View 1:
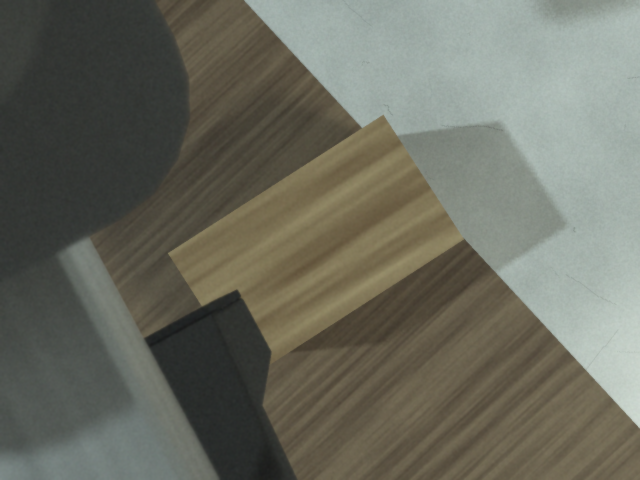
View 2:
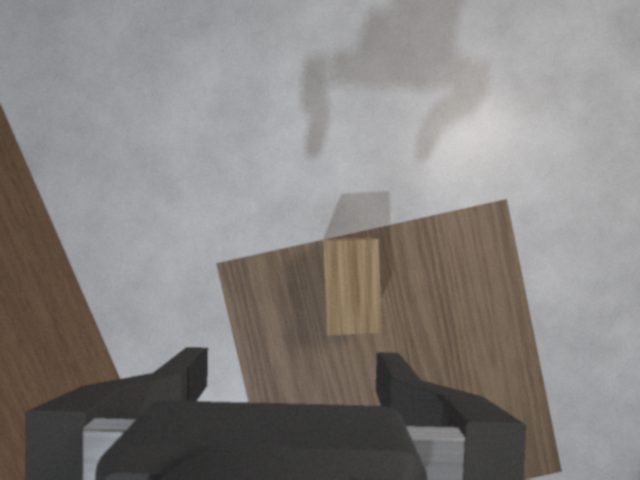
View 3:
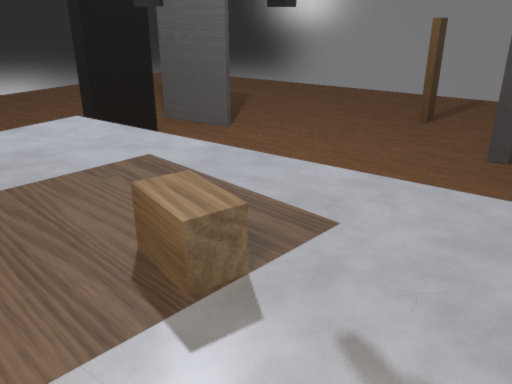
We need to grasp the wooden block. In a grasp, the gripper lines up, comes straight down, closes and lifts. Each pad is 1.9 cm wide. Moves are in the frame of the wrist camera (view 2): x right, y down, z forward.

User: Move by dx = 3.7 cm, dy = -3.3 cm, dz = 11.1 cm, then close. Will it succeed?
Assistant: Yes

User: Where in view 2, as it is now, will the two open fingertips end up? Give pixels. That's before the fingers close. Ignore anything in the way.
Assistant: [300, 274] and [400, 277]
